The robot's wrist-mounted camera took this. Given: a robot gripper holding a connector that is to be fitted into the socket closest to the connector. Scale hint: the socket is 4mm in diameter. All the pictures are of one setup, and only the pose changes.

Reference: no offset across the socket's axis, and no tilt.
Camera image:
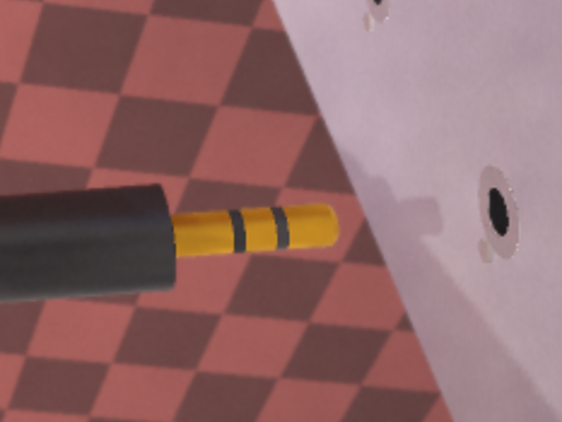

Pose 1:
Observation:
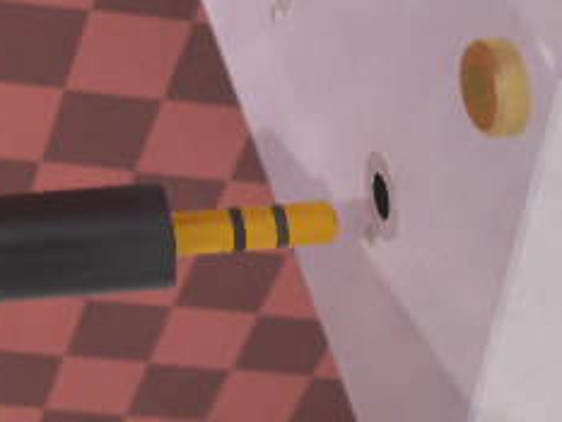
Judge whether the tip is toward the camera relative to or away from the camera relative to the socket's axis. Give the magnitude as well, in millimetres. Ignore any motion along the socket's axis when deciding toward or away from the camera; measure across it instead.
2.1 mm toward

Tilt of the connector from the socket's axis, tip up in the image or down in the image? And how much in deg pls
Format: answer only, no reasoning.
0°

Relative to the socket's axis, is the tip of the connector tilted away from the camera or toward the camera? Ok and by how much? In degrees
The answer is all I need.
0°

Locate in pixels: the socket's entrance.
(381, 196)

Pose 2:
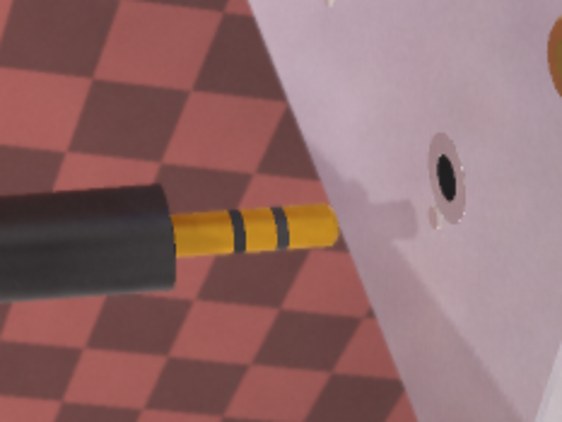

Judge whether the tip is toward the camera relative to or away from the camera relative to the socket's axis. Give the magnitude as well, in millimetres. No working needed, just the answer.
0.9 mm toward

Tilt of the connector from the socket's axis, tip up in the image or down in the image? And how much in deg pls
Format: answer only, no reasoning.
0°

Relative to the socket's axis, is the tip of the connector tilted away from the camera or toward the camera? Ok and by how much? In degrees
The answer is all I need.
1° toward

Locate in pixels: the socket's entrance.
(446, 177)

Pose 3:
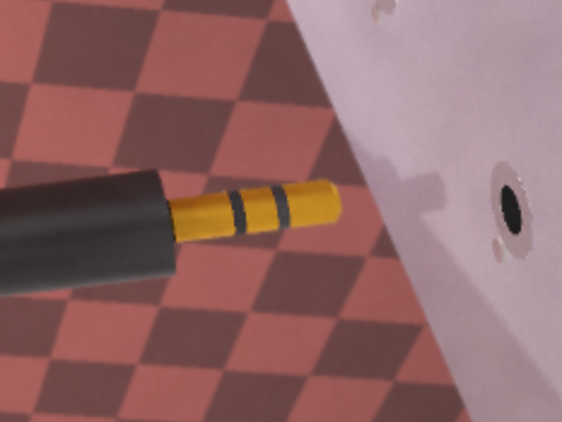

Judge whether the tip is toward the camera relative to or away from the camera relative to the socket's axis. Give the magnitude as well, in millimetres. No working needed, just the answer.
2.0 mm away

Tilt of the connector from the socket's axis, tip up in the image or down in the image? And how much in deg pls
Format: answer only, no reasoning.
2° up

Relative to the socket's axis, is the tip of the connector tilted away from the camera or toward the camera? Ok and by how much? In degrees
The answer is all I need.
2° toward

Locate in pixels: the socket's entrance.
(511, 210)

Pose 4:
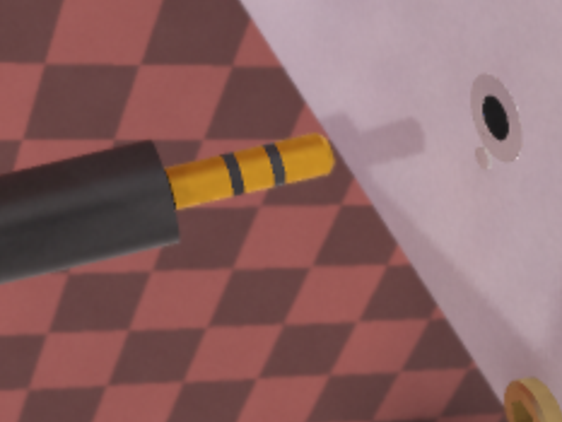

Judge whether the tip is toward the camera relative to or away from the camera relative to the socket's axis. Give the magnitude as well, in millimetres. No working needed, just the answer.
1.7 mm toward

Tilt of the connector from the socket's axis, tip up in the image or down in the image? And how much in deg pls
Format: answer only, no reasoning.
2° up

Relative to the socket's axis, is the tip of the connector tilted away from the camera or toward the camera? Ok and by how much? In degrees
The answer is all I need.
8° toward

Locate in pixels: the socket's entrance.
(495, 117)

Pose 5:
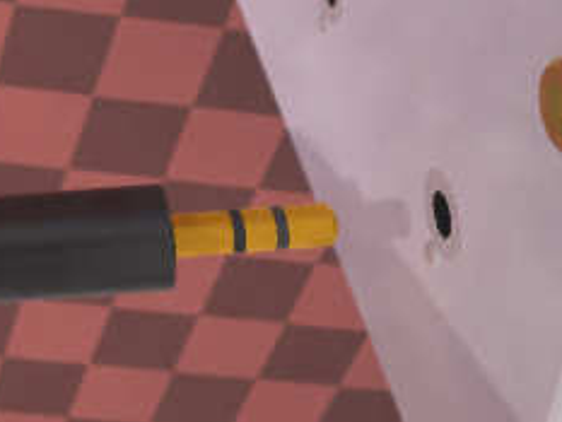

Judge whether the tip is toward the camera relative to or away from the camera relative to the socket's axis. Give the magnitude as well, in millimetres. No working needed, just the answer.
0.1 mm away

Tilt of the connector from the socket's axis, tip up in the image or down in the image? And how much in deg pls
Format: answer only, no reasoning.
0°

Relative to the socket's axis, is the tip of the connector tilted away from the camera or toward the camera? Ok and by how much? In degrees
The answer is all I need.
0°

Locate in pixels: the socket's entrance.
(442, 214)

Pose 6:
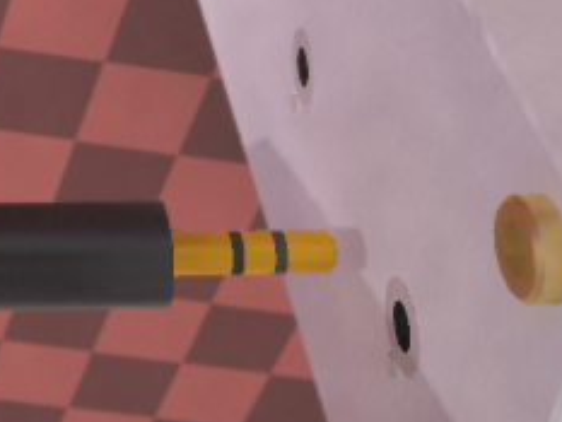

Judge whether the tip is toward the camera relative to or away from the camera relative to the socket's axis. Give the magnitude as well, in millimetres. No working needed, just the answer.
4.5 mm away

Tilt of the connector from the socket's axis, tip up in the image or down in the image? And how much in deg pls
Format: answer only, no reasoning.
1° down

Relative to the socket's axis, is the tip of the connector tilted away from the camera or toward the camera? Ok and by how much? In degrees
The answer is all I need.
1° away

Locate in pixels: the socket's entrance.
(402, 326)
